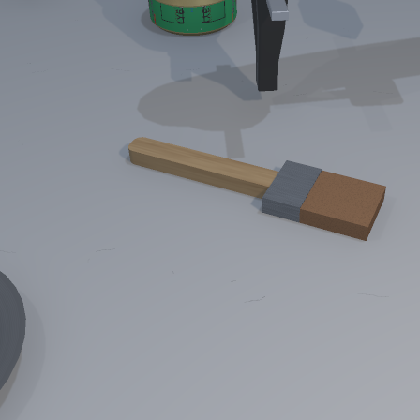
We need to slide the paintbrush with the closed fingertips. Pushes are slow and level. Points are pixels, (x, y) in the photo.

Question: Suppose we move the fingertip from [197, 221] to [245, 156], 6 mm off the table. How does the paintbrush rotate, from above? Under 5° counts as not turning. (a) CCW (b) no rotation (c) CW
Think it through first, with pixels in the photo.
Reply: In the photo, it goes mostly up.
The center of mass is at [271, 185].
The push's line passes left of the center of mass.
Pushing up, left of the center of mass, turns it clockwise.
Answer: c
